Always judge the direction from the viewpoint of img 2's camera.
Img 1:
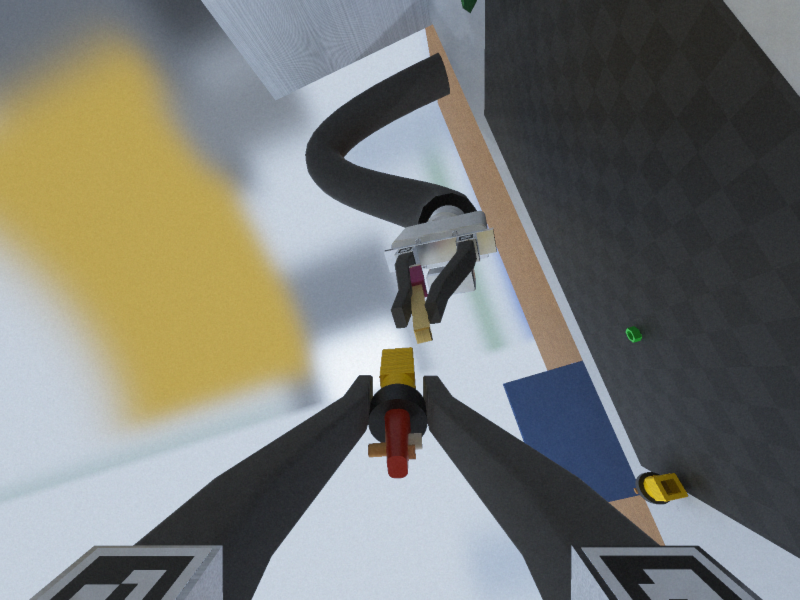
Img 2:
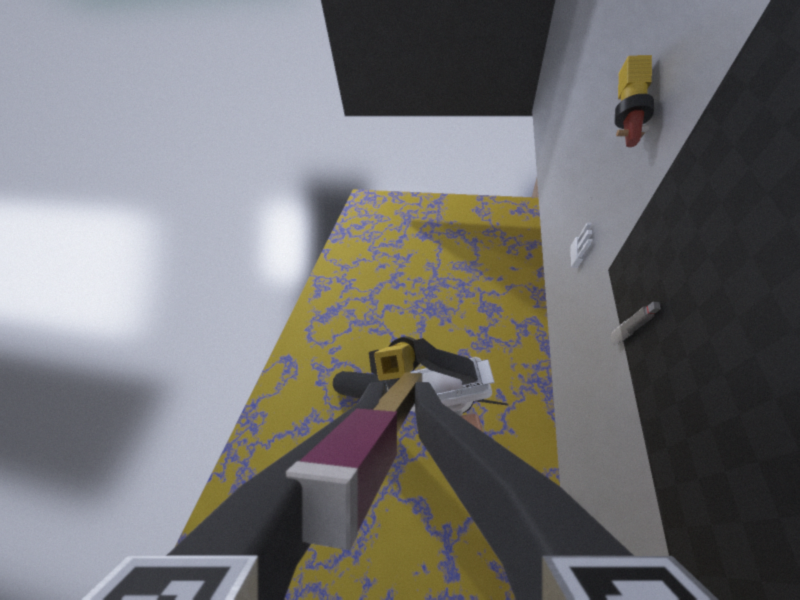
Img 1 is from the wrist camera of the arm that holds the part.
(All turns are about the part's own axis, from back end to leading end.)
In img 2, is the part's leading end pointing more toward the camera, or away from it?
Toward
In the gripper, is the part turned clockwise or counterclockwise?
Clockwise
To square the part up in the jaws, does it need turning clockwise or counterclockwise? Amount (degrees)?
5 degrees counterclockwise
